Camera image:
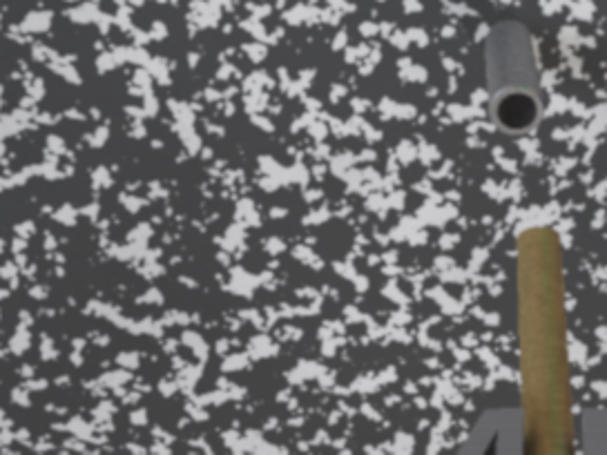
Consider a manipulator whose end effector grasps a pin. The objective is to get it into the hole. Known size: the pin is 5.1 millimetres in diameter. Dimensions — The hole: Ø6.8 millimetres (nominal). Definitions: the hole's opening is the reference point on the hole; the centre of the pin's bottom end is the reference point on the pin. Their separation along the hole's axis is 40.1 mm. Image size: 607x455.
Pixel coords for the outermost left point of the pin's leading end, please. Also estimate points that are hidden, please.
x=517, y=239

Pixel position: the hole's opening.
x=517, y=111

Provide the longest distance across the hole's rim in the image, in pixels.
41 px

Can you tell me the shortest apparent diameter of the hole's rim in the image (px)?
37 px

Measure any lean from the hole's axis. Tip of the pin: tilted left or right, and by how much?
Right by 5°

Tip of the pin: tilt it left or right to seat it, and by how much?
Left by 5°

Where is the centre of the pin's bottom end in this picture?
x=538, y=237

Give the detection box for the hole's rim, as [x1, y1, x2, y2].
[496, 92, 537, 129]

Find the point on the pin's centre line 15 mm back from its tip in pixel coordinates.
x=545, y=376

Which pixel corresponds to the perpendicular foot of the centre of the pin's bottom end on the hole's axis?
x=538, y=276

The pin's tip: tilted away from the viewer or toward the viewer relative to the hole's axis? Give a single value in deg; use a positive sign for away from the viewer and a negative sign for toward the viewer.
-24

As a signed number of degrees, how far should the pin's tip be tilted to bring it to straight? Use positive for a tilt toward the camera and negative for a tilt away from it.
-24°

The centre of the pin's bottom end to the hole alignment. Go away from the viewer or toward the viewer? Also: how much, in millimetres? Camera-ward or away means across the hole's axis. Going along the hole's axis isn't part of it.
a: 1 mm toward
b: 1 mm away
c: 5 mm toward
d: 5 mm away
d

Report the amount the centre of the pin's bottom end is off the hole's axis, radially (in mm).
5 mm

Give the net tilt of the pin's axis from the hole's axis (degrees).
24 degrees
